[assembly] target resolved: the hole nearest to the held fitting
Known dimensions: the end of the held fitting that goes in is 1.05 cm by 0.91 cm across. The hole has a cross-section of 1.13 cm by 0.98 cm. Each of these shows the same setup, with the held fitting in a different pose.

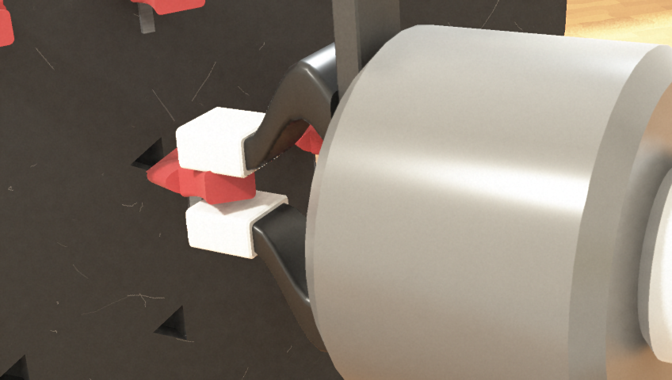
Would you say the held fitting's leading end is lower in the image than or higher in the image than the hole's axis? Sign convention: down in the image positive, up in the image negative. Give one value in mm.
-1
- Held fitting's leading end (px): (167, 168)
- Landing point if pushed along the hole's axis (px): (148, 155)

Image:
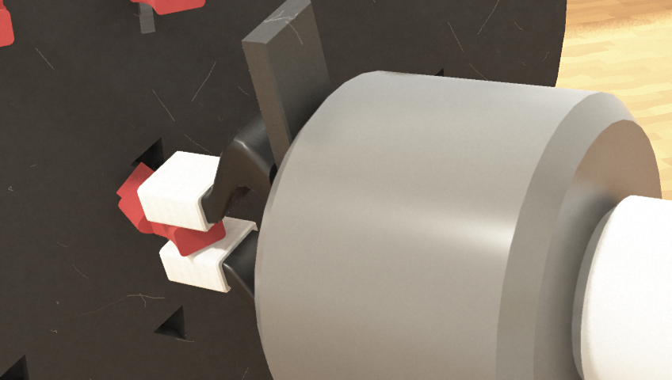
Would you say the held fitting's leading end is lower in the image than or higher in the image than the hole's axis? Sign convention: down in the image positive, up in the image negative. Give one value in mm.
+5
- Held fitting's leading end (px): (136, 183)
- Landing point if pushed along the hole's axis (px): (132, 180)

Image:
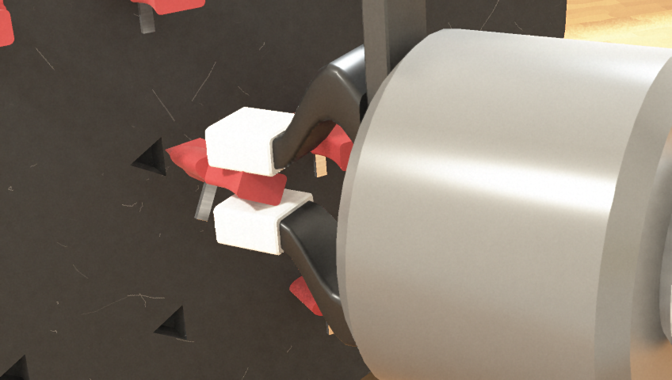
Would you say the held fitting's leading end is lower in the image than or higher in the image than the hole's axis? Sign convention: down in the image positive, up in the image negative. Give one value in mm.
-3
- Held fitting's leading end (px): (184, 154)
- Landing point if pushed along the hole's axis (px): (170, 145)
